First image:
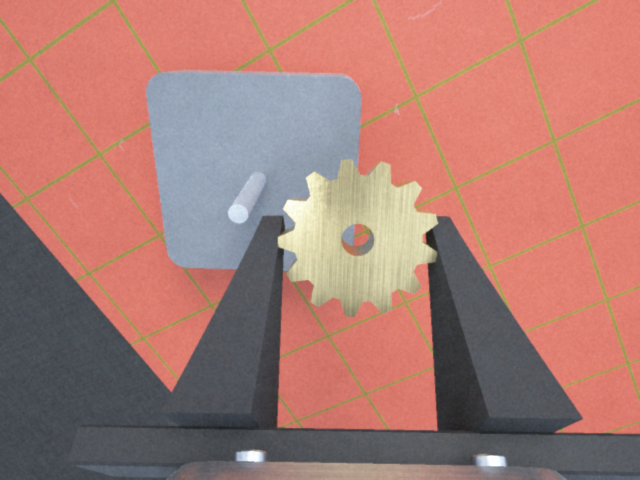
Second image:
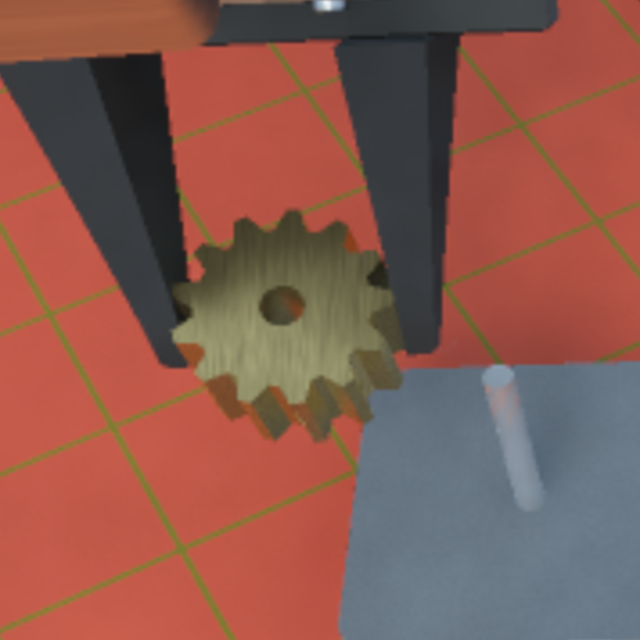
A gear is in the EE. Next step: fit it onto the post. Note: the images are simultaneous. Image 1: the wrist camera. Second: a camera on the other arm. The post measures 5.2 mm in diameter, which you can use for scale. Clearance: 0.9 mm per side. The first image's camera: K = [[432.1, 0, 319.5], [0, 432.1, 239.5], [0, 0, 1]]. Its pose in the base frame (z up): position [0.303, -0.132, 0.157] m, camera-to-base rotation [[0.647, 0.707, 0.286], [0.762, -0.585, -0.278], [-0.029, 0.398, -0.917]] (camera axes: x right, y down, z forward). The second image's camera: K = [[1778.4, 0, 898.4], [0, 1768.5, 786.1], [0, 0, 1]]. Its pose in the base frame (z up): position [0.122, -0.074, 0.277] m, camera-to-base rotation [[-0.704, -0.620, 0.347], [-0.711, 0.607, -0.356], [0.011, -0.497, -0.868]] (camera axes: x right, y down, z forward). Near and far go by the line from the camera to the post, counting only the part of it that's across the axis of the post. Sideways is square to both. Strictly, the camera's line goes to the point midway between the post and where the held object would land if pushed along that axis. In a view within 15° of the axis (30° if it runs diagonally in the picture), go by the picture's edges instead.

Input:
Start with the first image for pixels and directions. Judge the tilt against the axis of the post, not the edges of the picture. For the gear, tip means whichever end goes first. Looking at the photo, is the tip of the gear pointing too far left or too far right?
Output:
It's pointing too far right.
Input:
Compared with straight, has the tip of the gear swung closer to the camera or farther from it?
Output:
farther
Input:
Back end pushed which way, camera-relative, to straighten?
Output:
Away from the camera.
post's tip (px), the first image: [238, 213]
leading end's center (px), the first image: [355, 231]
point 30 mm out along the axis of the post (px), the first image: [207, 266]
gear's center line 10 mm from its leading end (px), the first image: [357, 237]
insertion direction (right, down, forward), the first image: [0.03, -0.40, 0.92]
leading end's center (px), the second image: [305, 348]
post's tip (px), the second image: [497, 376]
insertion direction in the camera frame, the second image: [-0.01, 0.50, 0.87]
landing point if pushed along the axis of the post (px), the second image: [316, 376]
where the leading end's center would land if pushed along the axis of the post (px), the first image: [354, 222]
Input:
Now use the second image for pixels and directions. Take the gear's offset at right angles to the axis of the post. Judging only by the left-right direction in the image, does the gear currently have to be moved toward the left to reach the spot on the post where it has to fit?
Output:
No
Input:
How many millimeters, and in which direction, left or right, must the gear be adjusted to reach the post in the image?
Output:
28.4 mm, right
